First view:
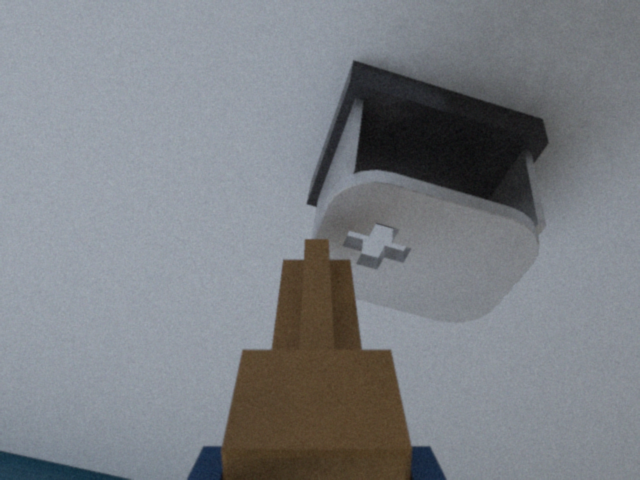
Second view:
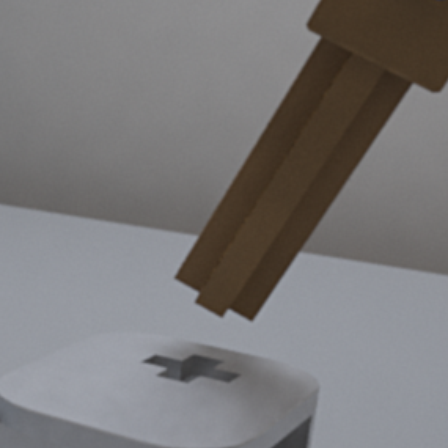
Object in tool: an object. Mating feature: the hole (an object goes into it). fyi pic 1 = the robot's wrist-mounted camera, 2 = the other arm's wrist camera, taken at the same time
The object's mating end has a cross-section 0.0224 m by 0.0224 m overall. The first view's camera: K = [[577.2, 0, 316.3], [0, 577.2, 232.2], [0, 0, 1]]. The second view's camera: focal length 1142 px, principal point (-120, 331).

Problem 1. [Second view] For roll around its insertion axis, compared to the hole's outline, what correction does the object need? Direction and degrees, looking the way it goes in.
Clockwise 16°

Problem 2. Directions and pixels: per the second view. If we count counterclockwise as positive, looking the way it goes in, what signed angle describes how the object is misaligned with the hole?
16°

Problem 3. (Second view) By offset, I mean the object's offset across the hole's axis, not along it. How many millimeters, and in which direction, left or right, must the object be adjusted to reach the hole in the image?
3.8 mm, left

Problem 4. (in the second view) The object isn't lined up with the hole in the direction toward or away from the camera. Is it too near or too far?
Too far

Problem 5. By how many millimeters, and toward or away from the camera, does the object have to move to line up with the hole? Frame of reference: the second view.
19.1 mm toward the camera.

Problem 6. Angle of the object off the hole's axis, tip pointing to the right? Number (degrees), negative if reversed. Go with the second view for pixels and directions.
-23

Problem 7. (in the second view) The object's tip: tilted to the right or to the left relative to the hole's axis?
left

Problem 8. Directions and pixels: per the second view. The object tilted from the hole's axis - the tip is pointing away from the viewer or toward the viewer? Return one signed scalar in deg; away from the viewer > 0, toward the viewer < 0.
+10

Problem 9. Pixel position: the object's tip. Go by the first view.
(316, 270)

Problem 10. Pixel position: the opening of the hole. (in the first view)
(376, 247)

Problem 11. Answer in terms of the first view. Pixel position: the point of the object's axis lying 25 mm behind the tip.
(316, 307)

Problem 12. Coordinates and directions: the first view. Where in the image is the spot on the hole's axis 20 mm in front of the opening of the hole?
(373, 292)

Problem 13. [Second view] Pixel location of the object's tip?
(215, 294)

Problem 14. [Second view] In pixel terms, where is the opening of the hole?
(190, 368)

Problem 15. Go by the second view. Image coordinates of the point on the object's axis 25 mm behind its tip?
(266, 214)

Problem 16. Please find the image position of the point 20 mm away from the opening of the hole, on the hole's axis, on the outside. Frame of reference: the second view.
(199, 289)

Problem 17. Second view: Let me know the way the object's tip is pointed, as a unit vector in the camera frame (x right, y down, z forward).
[-0.36, 0.78, 0.52]

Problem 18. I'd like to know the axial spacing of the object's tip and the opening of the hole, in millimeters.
14.4

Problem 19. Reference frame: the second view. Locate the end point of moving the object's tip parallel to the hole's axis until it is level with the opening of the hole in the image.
(208, 348)

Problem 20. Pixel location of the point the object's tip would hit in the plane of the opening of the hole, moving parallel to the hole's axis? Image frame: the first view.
(321, 238)

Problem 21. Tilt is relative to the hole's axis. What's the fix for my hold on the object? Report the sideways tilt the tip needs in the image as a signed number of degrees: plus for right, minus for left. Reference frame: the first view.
6°

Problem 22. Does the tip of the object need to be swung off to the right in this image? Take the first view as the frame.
Yes.

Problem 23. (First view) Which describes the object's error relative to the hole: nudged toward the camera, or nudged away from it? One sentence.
It's nudged toward the camera.

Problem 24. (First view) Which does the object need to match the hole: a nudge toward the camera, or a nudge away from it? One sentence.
It needs a nudge away from the camera.
